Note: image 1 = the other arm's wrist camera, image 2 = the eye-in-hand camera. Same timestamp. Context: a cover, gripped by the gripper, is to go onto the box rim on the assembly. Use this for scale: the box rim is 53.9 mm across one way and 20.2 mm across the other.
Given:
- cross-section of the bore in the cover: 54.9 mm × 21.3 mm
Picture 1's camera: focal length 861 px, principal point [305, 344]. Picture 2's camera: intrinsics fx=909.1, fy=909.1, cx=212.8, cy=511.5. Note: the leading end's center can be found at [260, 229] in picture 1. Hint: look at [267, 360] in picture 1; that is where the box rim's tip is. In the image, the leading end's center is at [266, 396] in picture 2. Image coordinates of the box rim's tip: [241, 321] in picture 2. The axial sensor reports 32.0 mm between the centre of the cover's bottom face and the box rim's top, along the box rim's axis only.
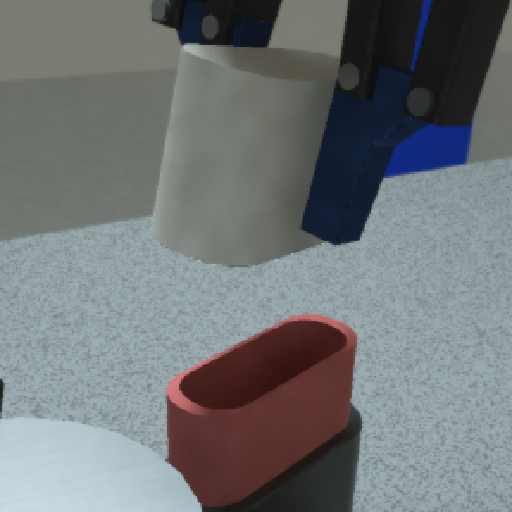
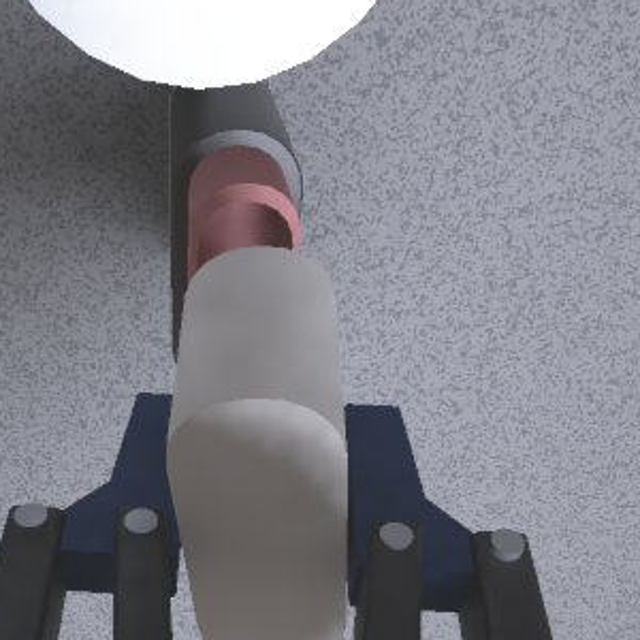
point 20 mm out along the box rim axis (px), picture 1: [271, 281]
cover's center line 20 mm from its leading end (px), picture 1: [281, 136]
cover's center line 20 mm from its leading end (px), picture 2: [265, 480]
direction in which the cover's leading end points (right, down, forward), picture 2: [0.05, -0.73, 0.68]
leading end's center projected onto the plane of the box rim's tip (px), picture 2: [252, 313]
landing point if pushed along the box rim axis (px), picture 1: [256, 360]

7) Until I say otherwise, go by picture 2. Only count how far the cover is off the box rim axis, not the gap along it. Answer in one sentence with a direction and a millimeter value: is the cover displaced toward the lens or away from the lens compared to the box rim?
It is displaced 1.3 mm toward the lens.

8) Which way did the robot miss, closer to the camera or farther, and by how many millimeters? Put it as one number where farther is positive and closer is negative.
-1.3 mm

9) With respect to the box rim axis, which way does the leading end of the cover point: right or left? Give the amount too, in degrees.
7° right

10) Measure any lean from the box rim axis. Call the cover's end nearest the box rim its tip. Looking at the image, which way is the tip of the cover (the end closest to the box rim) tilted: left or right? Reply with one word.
right

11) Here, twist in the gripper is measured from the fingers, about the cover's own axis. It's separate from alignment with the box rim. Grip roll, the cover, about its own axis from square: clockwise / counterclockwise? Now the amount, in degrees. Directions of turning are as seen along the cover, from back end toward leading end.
7° counterclockwise

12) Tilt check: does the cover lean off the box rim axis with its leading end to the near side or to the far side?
near side

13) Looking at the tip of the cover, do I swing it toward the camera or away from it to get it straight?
Away

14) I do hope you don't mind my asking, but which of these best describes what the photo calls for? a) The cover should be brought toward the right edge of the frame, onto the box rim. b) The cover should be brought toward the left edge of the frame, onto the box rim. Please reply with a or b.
b

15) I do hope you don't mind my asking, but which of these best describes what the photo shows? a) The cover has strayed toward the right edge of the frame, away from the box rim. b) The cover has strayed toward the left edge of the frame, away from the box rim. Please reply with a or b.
a

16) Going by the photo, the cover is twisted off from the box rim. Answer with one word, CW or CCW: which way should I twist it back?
CW

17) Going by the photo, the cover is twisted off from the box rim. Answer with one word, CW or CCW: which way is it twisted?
CCW
